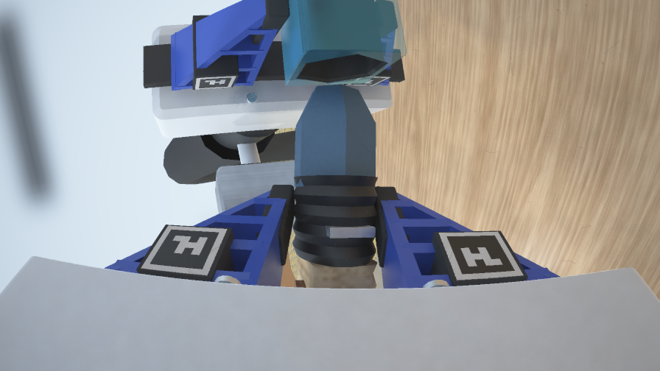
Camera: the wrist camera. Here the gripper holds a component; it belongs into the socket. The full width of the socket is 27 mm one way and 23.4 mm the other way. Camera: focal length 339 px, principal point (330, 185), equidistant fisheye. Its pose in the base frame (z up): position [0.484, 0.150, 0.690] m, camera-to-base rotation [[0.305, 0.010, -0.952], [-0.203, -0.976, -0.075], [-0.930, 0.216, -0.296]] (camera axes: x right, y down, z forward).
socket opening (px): (341, 70)
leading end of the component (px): (334, 91)
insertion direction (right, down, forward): [-0.11, -0.99, -0.05]
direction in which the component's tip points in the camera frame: [0.02, -1.00, 0.01]
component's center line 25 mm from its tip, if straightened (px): (343, 167)
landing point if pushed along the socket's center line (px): (333, 76)
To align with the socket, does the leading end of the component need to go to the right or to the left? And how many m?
0.0027 m right
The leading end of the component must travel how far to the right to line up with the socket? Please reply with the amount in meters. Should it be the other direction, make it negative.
0.0027
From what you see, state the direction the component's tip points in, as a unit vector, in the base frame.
[-0.01, 0.97, -0.24]
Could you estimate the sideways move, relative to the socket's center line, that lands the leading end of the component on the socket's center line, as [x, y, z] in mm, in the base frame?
[6.8, 0.0, -0.3]
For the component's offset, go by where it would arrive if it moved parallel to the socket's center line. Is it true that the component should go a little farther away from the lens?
No
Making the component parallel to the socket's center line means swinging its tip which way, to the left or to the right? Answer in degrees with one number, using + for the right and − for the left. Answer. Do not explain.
-7.3
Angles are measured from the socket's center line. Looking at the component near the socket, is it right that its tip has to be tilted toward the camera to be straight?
Yes
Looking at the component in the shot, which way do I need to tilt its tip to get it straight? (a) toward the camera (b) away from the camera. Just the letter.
a
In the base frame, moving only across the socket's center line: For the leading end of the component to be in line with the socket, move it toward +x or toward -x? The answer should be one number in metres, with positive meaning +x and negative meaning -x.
0.0068
